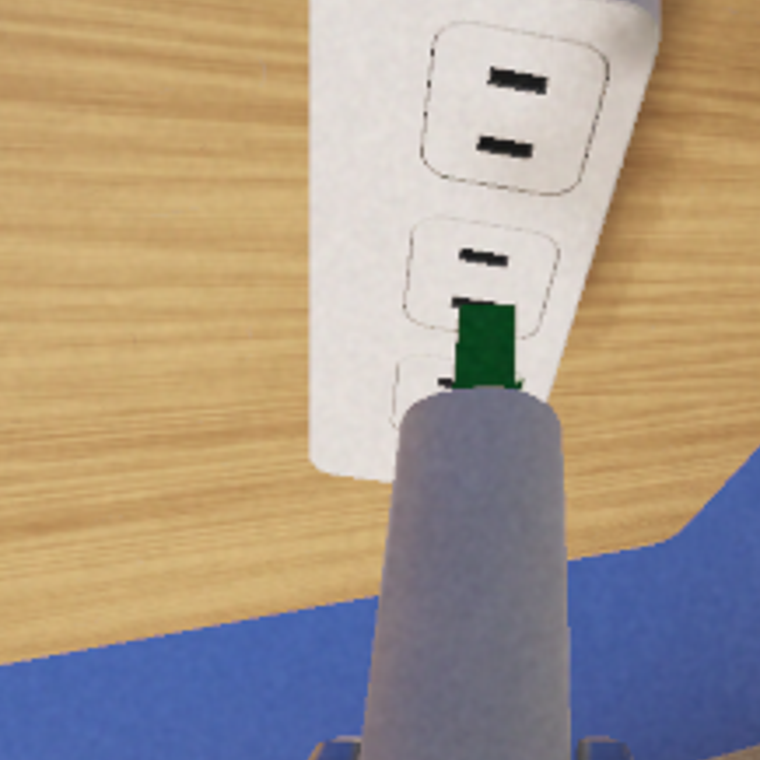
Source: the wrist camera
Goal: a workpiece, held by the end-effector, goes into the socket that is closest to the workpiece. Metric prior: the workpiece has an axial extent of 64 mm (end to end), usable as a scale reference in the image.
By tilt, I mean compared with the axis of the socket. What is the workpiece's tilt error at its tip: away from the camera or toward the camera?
The tip is off by 7° away from the camera.
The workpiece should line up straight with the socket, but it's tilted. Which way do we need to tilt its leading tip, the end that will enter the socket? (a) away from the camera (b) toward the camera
b
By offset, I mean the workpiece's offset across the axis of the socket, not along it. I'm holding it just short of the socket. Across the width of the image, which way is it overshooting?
To the right.
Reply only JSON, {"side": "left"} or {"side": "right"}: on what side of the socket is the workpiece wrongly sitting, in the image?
{"side": "right"}
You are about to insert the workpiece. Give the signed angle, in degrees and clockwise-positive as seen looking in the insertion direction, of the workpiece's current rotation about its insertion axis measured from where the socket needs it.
-12°
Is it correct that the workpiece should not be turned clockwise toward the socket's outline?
No
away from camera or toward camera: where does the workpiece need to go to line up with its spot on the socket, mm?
away from camera, 1.5 mm
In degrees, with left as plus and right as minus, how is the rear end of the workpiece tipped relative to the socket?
-3°
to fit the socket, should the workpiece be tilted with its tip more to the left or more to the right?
right
